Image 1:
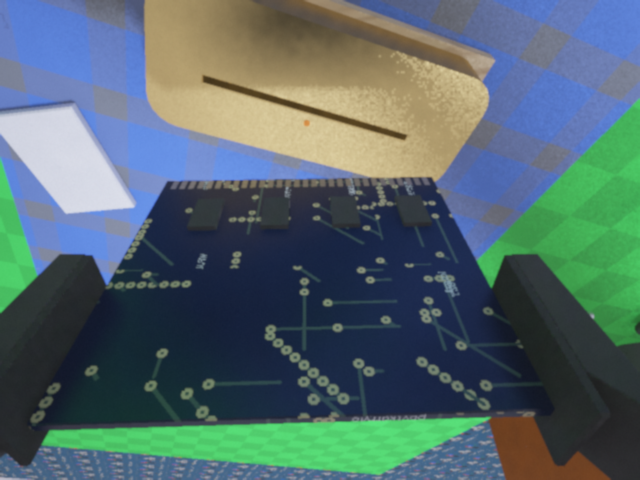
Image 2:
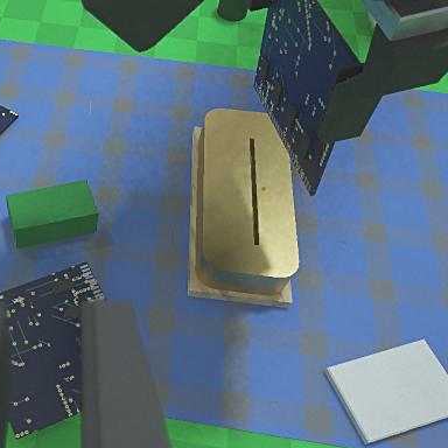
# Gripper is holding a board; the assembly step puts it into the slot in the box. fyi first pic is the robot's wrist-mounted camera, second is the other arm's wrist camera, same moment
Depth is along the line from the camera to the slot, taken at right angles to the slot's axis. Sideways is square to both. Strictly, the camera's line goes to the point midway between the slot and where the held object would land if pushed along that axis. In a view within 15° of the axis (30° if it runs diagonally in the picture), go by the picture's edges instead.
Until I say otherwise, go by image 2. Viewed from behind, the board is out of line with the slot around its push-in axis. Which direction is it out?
Counterclockwise

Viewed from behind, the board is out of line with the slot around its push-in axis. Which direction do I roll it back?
Clockwise

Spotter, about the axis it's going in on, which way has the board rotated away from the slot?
Counterclockwise

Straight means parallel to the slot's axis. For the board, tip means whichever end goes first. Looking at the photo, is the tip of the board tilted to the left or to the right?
To the right.

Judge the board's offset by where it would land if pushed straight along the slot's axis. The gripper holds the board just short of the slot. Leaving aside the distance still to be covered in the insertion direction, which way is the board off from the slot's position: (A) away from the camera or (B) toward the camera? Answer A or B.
B

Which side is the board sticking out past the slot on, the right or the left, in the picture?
right

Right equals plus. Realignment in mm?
-1 mm
